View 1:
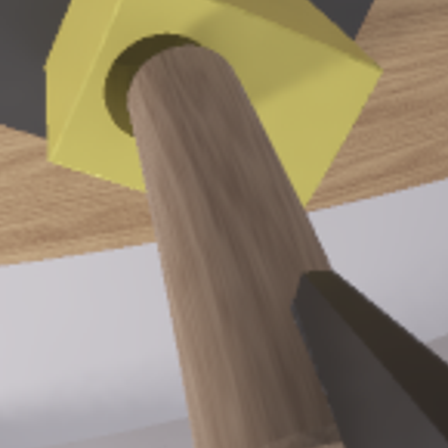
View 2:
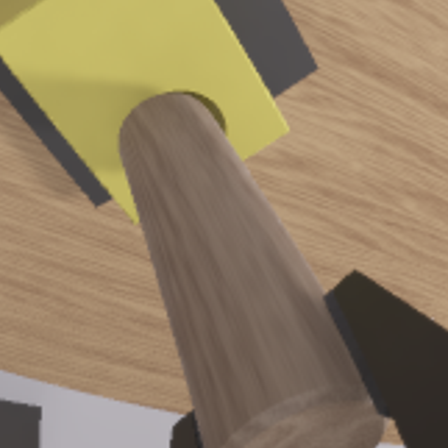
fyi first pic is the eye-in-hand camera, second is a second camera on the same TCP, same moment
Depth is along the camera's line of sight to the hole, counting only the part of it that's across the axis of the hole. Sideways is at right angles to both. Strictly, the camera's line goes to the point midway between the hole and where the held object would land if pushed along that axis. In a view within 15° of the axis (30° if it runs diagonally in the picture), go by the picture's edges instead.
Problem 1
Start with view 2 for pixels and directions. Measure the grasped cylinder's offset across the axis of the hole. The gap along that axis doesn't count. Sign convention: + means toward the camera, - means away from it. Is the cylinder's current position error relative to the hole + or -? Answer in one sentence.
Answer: The error is +.

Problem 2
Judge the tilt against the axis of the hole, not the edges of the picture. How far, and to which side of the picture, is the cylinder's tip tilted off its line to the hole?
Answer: 3° to the left

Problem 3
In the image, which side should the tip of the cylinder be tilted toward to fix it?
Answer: Right

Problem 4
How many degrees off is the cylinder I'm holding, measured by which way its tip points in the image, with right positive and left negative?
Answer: -3°

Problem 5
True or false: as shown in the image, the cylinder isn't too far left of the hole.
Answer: False
